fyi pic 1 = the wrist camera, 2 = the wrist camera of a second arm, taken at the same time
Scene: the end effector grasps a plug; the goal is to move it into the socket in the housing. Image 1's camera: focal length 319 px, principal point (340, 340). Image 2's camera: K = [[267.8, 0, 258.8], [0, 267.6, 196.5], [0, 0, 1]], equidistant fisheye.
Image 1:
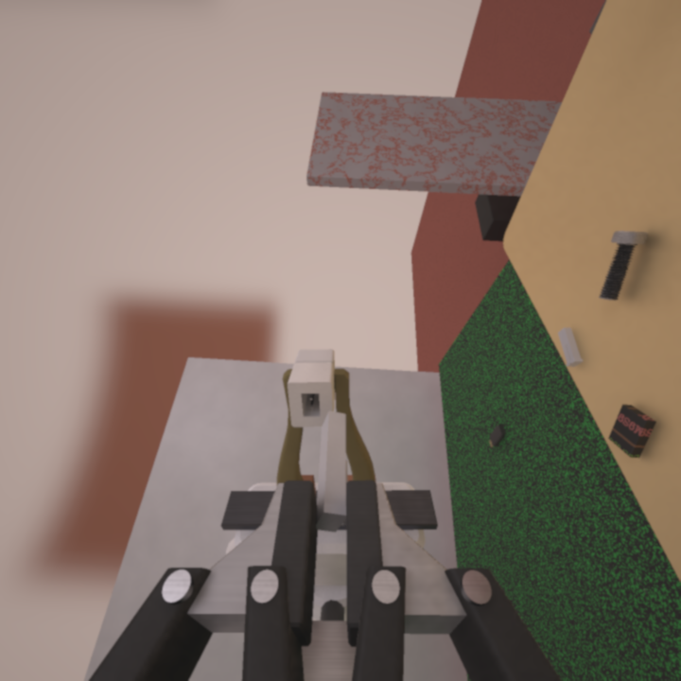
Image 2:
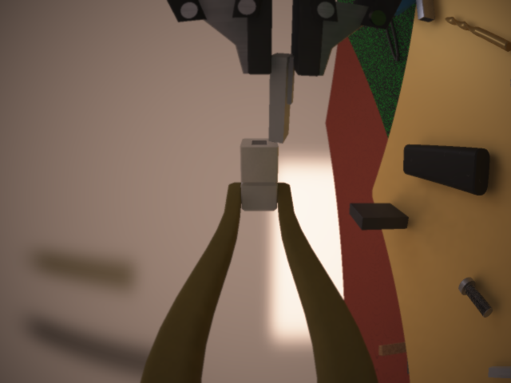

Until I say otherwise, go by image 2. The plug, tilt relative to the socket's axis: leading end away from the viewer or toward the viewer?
away

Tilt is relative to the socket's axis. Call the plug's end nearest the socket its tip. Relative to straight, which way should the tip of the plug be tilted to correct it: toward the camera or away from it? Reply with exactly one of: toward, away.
toward

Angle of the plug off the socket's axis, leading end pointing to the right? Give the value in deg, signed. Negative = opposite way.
-1

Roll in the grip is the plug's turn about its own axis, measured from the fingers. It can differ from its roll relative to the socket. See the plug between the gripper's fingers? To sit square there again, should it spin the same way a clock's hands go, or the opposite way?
It should spin the opposite way to a clock's hands, by 19°.

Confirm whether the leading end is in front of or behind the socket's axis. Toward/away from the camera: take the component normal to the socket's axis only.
in front

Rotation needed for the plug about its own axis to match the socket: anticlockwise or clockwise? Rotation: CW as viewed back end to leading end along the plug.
anticlockwise
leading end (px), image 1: (333, 419)
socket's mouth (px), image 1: (310, 405)
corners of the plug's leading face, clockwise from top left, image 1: (328, 409), (345, 413), (337, 429), (321, 426)
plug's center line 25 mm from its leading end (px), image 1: (330, 506)
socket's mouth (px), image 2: (259, 142)
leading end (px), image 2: (278, 138)
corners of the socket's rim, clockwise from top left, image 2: (252, 140), (266, 140), (267, 144), (251, 144)
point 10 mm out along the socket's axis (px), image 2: (259, 114)
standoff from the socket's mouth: 2.3 mm
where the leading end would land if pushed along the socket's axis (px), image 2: (278, 144)
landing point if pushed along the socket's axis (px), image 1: (333, 415)

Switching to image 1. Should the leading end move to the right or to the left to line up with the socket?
left

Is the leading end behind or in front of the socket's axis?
behind

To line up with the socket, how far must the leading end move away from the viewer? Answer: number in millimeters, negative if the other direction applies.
-2.6
